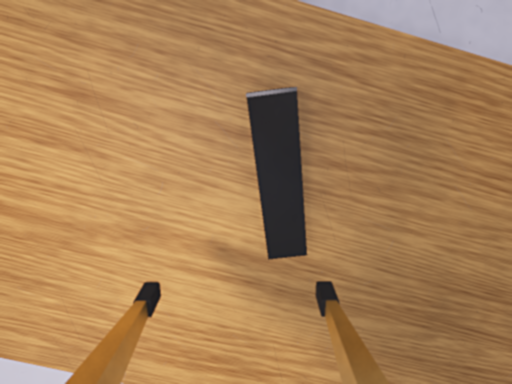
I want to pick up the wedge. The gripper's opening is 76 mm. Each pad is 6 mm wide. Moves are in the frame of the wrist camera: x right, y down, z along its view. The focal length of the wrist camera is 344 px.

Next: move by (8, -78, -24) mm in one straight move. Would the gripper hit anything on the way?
No

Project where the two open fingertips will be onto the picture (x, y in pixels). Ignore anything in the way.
(163, 120) and (343, 119)

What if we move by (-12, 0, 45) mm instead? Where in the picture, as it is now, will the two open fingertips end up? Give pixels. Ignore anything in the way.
(161, 268) and (283, 268)

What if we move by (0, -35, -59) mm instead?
(111, 233) and (347, 231)
